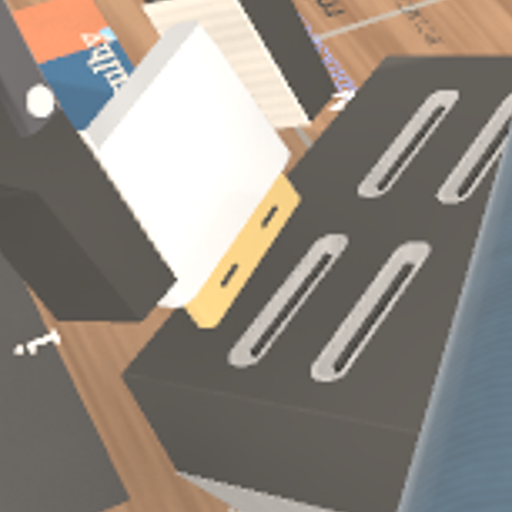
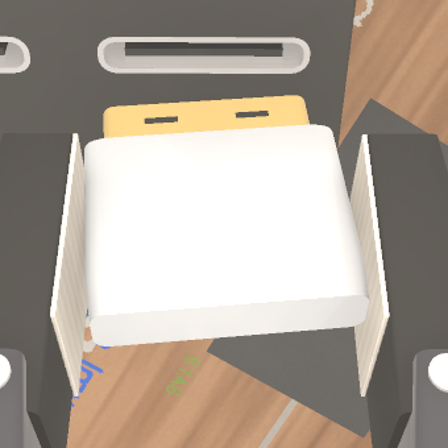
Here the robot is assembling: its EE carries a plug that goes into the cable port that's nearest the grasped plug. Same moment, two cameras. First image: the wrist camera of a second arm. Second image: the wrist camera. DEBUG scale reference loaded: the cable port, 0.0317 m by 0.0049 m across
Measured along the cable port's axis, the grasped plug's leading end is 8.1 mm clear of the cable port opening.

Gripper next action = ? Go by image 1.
Swing the plug's rear end 7.9° to the right, pivoting on its leading end. Shift the plug 3.1 mm to the right and 3.4 mm toward the viewer. Then push it straight in.
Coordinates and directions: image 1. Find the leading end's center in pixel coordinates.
[251, 260]
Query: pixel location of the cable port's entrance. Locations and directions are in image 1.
[289, 297]
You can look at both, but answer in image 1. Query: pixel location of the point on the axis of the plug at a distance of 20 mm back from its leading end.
[191, 177]
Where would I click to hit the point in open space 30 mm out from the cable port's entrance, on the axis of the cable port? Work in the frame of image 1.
[222, 161]
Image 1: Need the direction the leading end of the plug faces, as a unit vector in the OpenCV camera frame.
[0.50, 0.74, 0.46]
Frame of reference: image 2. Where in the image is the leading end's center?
[204, 110]
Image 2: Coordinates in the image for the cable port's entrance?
[203, 55]
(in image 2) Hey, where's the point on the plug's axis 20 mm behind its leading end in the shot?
[216, 208]
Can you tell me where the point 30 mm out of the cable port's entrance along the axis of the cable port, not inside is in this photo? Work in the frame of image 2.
[200, 185]
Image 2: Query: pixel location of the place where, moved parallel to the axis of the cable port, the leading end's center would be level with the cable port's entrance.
[205, 79]
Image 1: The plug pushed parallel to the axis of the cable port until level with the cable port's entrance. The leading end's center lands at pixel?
[268, 295]
